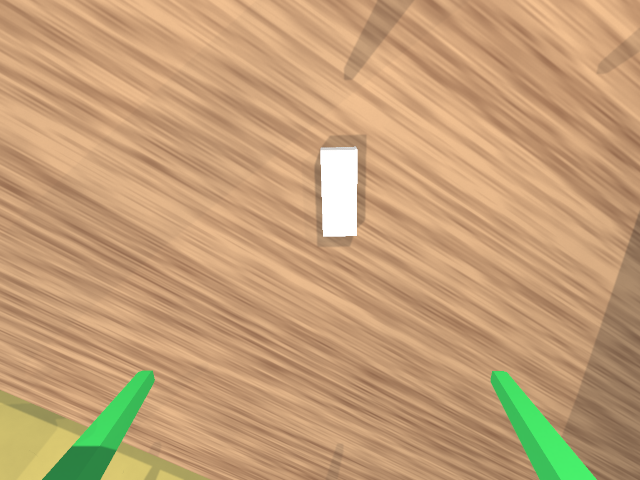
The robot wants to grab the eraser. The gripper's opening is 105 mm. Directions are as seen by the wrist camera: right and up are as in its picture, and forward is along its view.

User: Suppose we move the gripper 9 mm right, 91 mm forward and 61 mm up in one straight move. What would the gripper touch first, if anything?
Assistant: Nothing

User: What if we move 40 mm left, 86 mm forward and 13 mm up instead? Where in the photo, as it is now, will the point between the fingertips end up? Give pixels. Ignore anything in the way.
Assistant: (245, 293)

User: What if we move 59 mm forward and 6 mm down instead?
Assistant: (319, 342)

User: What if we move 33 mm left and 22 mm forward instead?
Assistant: (230, 352)

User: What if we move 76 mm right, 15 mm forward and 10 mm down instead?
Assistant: (536, 388)

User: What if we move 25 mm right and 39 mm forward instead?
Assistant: (380, 341)
